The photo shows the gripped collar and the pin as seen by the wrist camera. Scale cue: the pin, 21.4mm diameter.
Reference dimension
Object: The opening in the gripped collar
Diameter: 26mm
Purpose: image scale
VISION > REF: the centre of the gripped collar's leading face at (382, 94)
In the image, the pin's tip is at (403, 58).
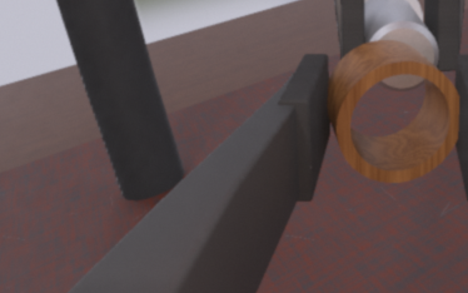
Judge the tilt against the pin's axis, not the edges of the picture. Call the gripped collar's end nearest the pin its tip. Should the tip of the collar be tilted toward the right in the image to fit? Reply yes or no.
yes
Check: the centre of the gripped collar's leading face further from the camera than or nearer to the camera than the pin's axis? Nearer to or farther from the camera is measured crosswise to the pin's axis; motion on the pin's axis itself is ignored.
further
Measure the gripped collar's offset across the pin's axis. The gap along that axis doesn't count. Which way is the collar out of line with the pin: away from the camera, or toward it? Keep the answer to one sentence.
It is out of line away from the camera.
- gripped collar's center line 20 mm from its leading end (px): (400, 122)
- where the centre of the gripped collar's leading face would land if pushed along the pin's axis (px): (381, 91)
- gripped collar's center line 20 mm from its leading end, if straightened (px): (389, 123)
